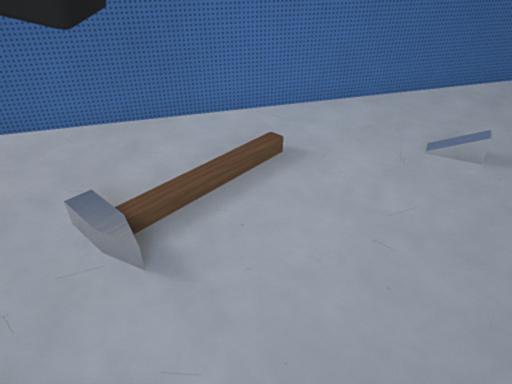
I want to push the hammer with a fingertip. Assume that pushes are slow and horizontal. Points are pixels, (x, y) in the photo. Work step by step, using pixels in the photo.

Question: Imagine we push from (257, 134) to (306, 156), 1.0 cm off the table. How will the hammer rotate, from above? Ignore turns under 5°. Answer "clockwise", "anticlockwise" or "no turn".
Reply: Center of mass: (119, 217)
Looking along the push, its line passes 21.4 cm left of the center of mass.
Pushing on the left turns it clockwise.
Answer: clockwise
